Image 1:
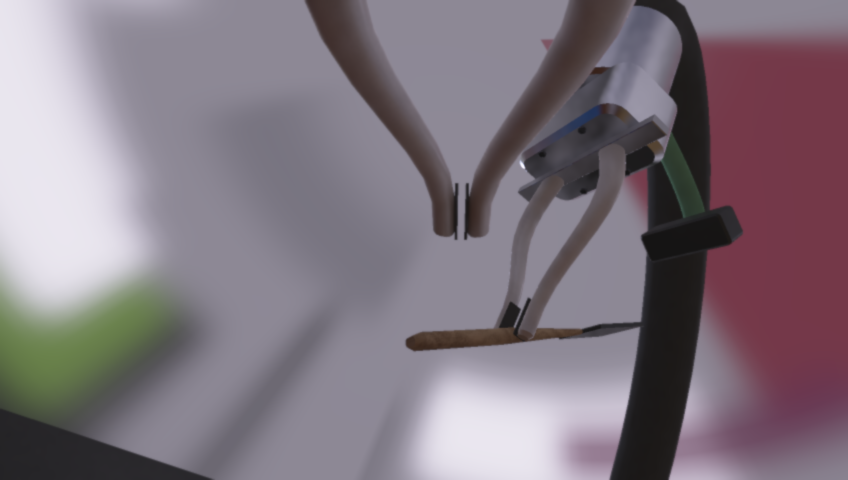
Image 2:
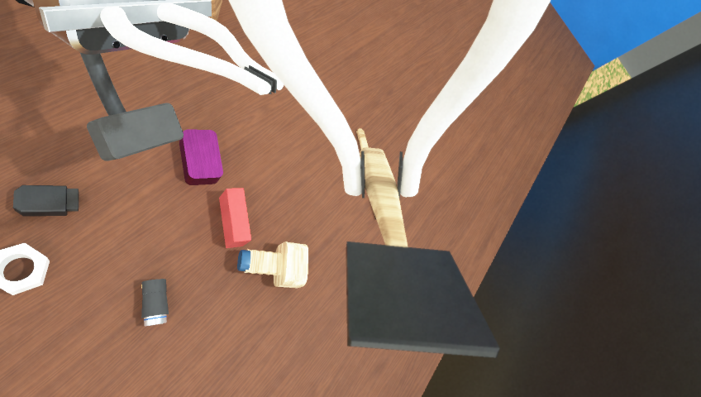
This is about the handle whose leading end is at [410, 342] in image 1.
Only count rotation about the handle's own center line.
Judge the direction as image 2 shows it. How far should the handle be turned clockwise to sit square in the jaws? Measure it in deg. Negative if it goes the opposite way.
-7

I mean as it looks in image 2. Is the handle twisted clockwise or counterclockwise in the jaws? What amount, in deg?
clockwise, 7 degrees

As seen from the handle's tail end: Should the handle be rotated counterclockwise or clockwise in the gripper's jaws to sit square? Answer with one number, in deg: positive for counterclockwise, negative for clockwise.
7
